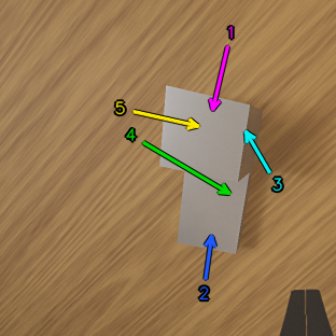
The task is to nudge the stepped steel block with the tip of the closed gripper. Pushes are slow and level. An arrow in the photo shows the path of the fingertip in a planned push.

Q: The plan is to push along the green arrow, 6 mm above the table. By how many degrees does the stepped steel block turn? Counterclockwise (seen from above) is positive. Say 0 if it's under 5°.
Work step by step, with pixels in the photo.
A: The push goes from (144, 143) to (228, 193).
In the photo, it goes mostly right.
The center of mass is at (216, 157). Projected to the push's height, it's at (222, 155).
The push's line passes below the center of mass.
Pushing right, below the center of mass, turns it counterclockwise.
Answer: 35
